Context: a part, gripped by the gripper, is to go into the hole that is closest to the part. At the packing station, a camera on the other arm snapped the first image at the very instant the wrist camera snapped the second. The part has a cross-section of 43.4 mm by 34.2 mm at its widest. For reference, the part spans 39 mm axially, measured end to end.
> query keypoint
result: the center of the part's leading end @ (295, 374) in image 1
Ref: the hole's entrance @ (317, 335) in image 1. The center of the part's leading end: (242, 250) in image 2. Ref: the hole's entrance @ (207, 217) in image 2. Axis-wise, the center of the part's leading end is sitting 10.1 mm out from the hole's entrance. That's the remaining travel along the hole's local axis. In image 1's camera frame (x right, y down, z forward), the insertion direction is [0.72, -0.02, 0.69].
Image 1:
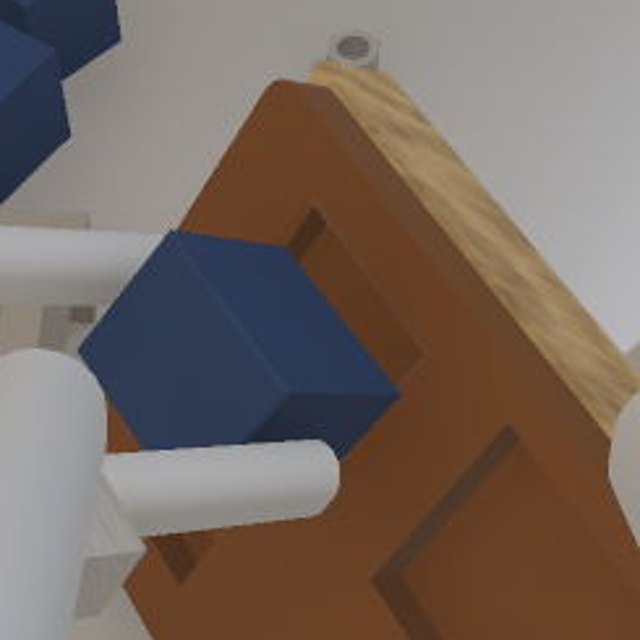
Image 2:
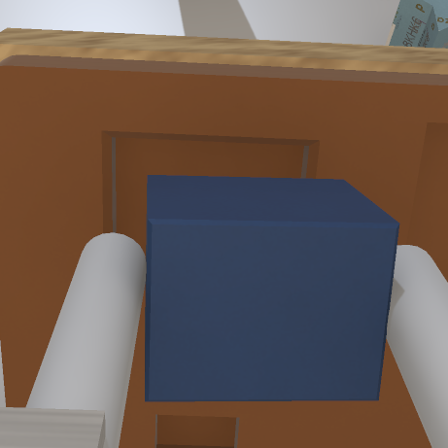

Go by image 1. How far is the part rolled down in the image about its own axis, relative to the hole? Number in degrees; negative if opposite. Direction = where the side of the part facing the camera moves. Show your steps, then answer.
Across its leading end, its midline runs from (243, 305) to (349, 447)
Matched to the hole, that would run from (243, 305) to (349, 447)
So it's rolled about 0°
Answer: 0
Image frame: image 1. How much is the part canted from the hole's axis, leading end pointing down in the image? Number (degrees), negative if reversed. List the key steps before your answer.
Leading end at (295, 374)
30 mm back along its center line: (205, 371)
If it were straight, that would be at (188, 377)
The difference has a component of 6.3 px up in the image
At about 5.01 px/mm, that's 6.3 / 5.01 = 1.3 mm
Its tail end leans asin(1.3 / 30) = 2° that way, so its leading end points down in the image
Answer: +2
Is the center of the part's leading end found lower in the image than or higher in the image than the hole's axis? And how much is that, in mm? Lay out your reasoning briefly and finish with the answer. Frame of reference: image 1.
Leading end at (295, 374), hole at (317, 335)
Gap along the axis ≈ 10.1 mm
Pushed straight in, it lands at (327, 373)
Its miss has a component of 37.9 px down in the image
Scale that way ≈ 4.56 px/mm
Offset = 37.9 / 4.56 = 8.3 mm
Answer: 8.3 mm lower
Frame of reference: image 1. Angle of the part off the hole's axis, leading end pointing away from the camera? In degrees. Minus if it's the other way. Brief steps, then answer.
Leading end at (295, 374)
30 mm back along its center line: (205, 371)
If it were straight, that would be at (188, 377)
The difference has a component of 15.1 px closer to the camera
At about 3.33 px/mm, that's 15.1 / 3.33 = 4.5 mm
Its tail end leans asin(4.5 / 30) = 9° that way, so its leading end points farther from the camera
Answer: +9
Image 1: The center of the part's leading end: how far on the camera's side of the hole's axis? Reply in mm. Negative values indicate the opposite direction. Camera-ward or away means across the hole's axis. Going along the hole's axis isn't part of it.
+2.9
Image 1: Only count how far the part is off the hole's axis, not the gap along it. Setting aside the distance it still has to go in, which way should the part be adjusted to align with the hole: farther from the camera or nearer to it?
Farther
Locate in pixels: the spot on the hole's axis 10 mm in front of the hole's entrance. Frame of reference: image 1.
(285, 335)
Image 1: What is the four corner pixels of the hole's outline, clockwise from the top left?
(307, 205), (418, 353), (327, 467), (228, 320)
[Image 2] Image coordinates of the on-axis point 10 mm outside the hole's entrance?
(207, 234)
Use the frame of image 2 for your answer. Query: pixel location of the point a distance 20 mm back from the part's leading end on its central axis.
(254, 279)
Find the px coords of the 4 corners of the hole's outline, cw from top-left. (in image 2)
(110, 139), (310, 148), (295, 288), (112, 281)
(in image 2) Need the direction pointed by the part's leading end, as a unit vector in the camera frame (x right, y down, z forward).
[-0.08, -0.29, 0.95]
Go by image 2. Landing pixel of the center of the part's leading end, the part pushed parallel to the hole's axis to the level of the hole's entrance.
(240, 232)
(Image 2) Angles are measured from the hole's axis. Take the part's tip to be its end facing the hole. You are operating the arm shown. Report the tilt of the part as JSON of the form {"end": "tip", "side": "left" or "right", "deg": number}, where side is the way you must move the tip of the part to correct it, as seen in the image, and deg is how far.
{"end": "tip", "side": "right", "deg": 5}
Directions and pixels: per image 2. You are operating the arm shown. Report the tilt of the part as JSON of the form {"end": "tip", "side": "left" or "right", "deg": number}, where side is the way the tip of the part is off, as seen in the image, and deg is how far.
{"end": "tip", "side": "left", "deg": 5}
